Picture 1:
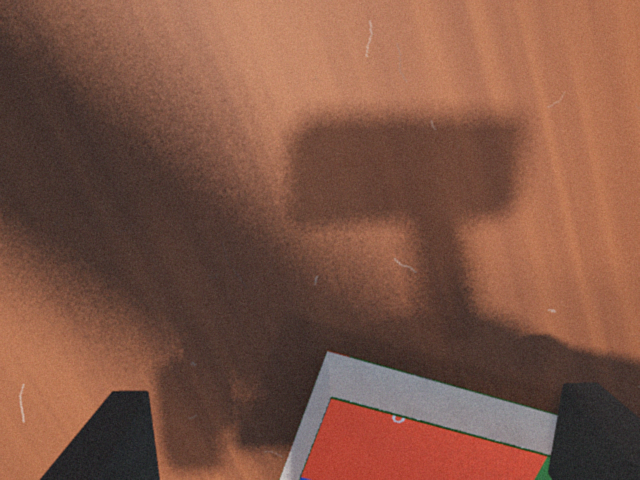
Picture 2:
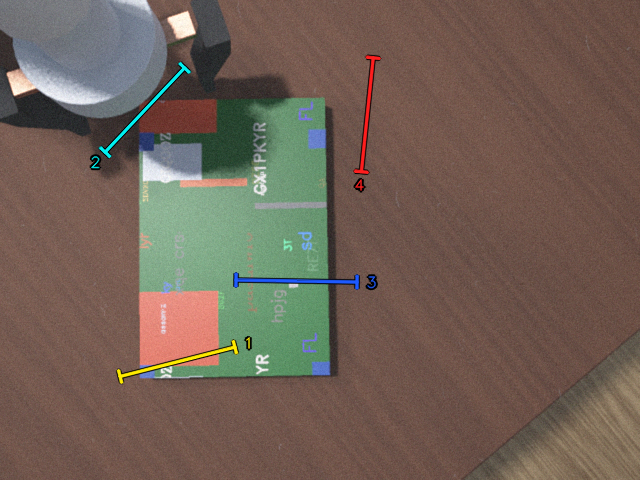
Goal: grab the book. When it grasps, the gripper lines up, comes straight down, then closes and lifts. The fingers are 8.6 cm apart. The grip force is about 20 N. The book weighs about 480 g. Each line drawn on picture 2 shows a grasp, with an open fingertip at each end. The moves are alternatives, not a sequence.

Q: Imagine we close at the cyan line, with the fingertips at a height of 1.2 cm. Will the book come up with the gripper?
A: No.

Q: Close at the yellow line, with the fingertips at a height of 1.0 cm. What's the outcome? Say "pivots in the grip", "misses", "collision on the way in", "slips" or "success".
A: collision on the way in
